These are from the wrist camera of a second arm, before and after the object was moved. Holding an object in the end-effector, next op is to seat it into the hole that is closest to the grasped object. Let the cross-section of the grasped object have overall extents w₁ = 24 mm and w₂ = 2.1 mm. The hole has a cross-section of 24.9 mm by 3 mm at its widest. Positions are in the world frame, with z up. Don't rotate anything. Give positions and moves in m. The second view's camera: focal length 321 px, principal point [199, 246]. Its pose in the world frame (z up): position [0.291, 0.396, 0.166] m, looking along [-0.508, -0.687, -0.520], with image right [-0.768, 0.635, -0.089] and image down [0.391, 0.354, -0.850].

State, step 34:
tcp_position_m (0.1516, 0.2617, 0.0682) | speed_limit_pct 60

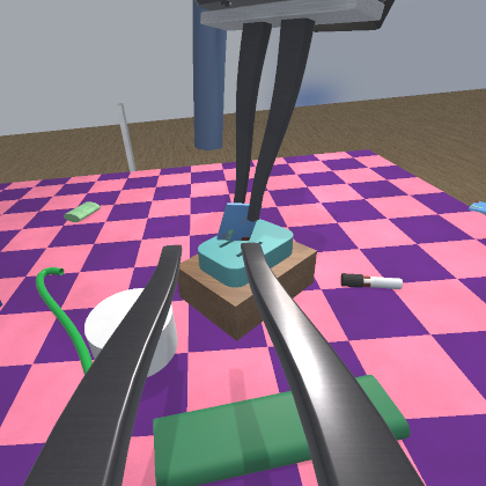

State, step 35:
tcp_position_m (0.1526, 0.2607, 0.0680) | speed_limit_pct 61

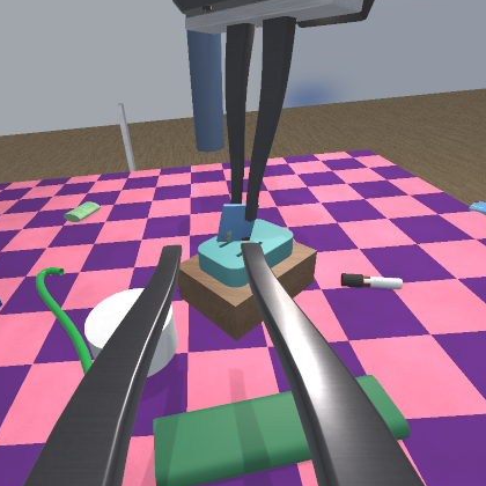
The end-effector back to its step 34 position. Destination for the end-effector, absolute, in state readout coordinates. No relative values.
(0.1516, 0.2617, 0.0682)

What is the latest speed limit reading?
61%
